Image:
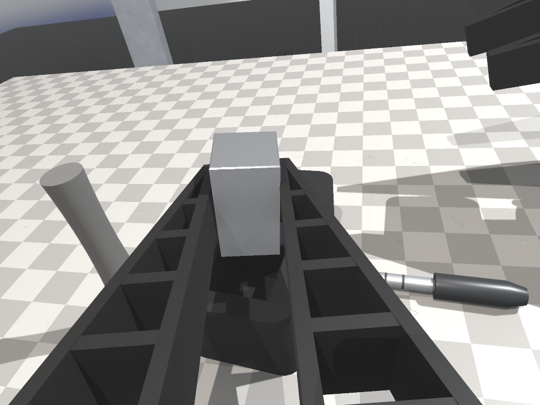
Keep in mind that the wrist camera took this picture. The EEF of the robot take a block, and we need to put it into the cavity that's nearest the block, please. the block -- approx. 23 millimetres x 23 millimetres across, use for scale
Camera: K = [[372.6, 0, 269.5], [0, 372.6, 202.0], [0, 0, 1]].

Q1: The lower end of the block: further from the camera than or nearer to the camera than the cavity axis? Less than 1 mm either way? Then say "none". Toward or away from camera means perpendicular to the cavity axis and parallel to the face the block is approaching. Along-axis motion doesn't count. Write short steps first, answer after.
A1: Tip at [250, 235], cavity at [244, 265]
Gap along the axis ≈ 3.1 mm
Pushed straight in, it lands at [251, 240]
Its miss has a component of 22.2 px further from the camera
Scale that way ≈ 1.73 px/mm
Offset = 22.2 / 1.73 = 12.8 mm
=> further
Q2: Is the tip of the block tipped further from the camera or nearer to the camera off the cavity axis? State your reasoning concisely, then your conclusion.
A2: Tip at [250, 235]
30 mm back along its center line: [246, 177]
If it were straight, that would be at [236, 176]
The difference has a component of 2.7 px nearer to the camera
At about 1.5 px/mm, that's 2.7 / 1.5 = 1.8 mm
Its top leans asin(1.8 / 30) = 3° that way, so its tip points further from the camera
=> further
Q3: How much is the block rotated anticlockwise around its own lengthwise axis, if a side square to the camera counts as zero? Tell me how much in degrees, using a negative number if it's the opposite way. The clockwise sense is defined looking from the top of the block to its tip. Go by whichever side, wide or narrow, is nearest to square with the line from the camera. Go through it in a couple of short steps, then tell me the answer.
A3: Across its tip, its midline runs from [224, 236] to [276, 234]
Square to the camera, that would run from [223, 237] to [276, 233]
So it's rolled about 2° clockwise
=> -2
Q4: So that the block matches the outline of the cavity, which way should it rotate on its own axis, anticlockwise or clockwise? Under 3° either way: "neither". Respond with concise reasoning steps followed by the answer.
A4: Across its tip, its midline runs from [224, 236] to [276, 234]
Matched to the cavity, that would run from [225, 230] to [275, 241]
So it's rolled about 20° anticlockwise
=> clockwise
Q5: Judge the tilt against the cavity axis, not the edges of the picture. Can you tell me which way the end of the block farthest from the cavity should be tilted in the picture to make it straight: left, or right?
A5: Left
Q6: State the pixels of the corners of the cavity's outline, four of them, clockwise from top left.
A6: [226, 237], [287, 245], [267, 299], [199, 287]
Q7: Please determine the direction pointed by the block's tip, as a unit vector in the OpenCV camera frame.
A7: [0.01, 0.76, 0.65]
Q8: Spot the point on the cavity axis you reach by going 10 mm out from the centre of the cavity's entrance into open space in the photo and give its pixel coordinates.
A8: [240, 247]
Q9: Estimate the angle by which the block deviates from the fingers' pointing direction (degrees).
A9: 82
